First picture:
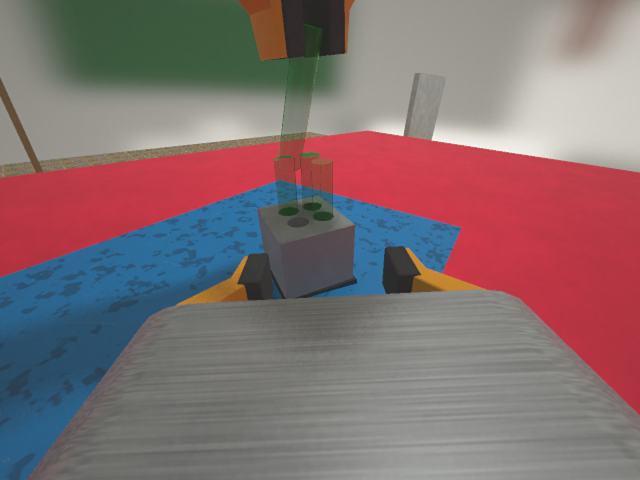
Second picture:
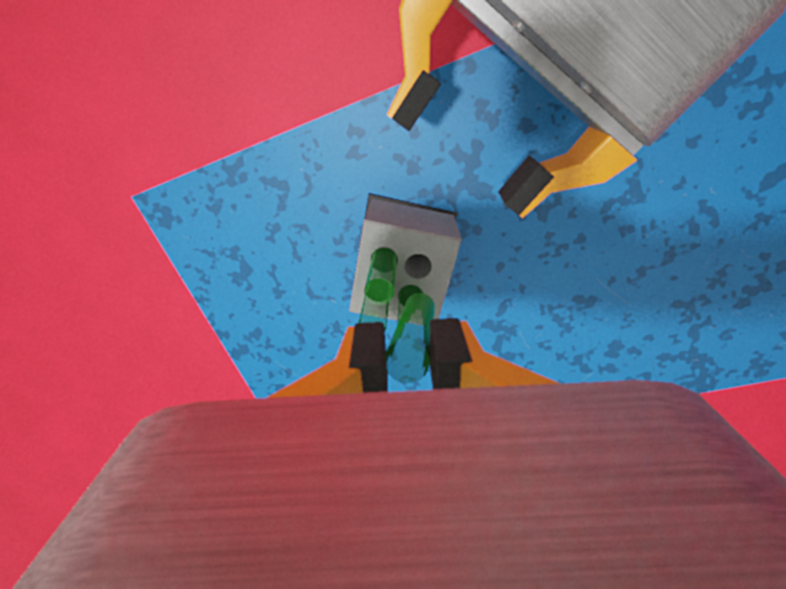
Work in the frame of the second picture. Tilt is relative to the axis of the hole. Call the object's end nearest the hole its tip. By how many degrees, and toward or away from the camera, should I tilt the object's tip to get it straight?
15 degrees, toward the camera.
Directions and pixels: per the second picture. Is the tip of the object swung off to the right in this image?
Yes.
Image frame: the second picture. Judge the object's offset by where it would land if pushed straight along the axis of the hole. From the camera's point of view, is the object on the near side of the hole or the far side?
The far side.
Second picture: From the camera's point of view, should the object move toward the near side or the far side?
Toward the near side.
